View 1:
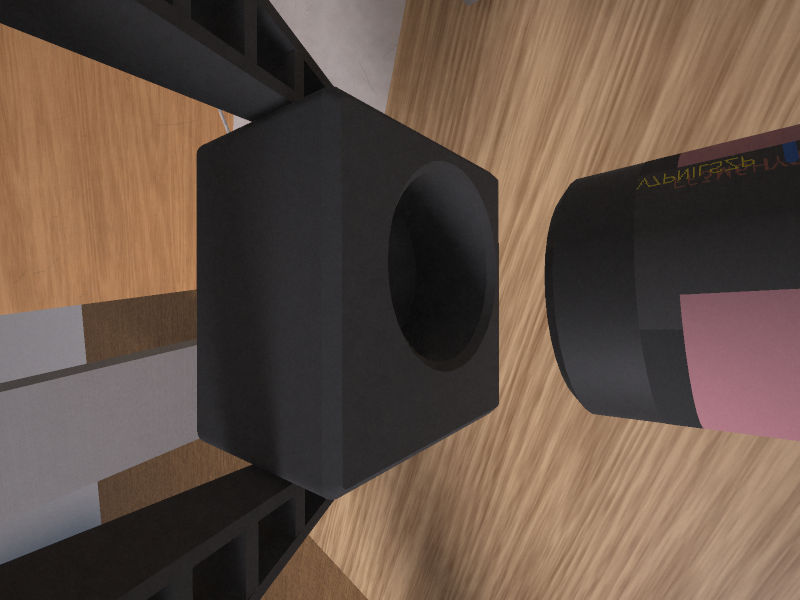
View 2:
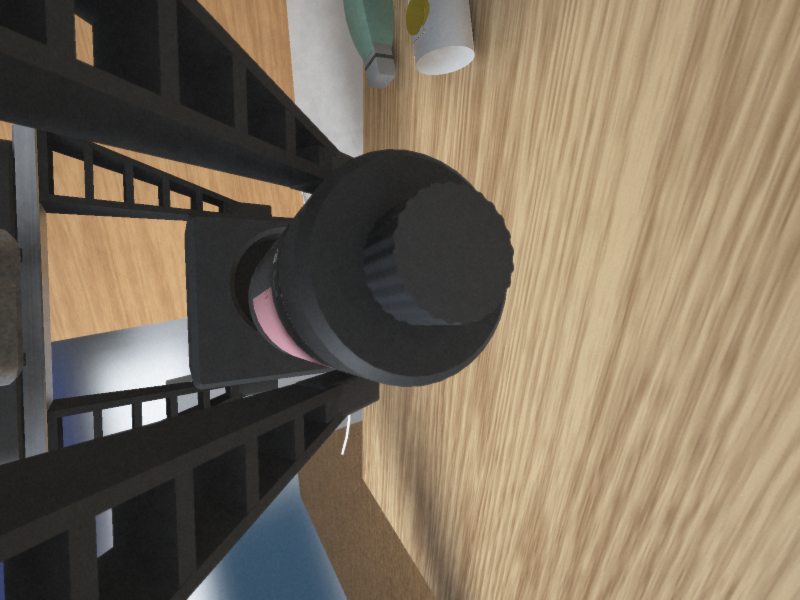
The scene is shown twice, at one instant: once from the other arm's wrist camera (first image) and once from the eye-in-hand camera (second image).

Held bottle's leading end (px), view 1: (585, 295)
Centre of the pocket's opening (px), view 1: (453, 267)
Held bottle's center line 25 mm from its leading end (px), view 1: (764, 285)
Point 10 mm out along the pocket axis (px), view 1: (493, 265)
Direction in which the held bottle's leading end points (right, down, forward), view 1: [-0.75, 0.06, 0.66]
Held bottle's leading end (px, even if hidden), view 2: (310, 297)
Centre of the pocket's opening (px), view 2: (290, 283)
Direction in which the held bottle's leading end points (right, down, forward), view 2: [-0.43, 0.08, 0.90]
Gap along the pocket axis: 28.8 mm
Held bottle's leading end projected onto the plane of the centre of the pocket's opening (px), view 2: (290, 298)
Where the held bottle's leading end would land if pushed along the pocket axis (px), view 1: (452, 295)

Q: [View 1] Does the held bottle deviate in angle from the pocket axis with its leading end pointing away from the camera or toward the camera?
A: Away

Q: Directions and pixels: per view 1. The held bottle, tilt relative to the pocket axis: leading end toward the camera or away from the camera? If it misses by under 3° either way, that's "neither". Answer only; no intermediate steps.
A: Away

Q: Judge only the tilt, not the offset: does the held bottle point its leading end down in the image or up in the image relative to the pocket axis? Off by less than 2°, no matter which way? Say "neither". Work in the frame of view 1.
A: Down

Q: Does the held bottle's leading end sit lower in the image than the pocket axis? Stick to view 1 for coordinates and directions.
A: Yes

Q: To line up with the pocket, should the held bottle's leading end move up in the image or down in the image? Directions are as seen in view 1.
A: Up

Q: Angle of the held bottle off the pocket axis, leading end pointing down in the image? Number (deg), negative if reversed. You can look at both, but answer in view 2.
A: 3

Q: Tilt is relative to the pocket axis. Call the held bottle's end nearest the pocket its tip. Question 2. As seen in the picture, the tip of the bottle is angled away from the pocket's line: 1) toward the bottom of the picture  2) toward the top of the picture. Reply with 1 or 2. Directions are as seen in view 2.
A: 1
